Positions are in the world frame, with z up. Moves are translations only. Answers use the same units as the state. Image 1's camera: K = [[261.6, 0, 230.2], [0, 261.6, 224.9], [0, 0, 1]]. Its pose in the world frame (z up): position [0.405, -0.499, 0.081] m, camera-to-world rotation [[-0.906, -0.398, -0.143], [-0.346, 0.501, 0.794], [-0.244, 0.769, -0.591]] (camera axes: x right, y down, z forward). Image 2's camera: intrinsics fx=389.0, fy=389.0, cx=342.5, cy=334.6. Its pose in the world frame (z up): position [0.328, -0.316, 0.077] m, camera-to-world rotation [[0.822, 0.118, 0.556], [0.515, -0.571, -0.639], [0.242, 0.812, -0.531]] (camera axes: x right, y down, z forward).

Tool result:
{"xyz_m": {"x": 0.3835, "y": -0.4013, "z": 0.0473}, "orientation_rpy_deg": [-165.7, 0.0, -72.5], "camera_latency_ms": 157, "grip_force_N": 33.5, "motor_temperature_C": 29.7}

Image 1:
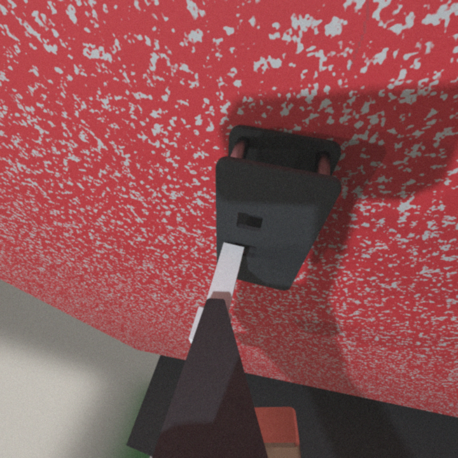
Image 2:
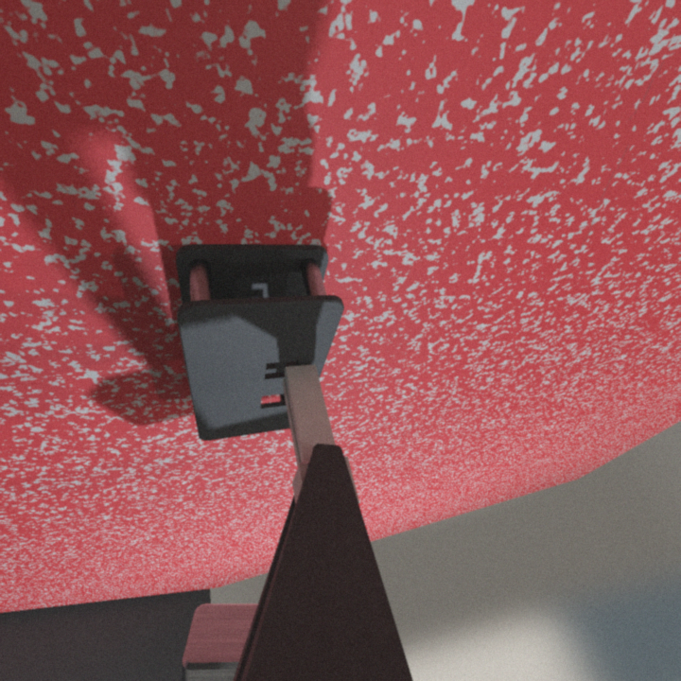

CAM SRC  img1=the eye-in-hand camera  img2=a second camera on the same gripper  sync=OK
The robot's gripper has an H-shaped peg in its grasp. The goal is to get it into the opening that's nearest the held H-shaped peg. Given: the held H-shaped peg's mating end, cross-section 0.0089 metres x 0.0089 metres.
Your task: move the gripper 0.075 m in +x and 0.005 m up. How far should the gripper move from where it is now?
{"x": 0.0750, "y": 0.0000, "z": 0.0050}

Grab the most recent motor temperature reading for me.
29.7 C

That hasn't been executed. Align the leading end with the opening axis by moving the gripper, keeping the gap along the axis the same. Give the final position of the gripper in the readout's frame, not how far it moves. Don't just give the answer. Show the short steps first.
Now at {"x": 0.3835, "y": -0.4013, "z": 0.0473}
Move by {"x": -0.0050, "y": -0.0009, "z": 0.0000}
x: 0.3835 - 0.0050 = 0.3785
y: -0.4013 - 0.0009 = -0.4022
z: 0.0473 + 0.0000 = 0.0473
Final answer: {"x": 0.3785, "y": -0.4022, "z": 0.0473}
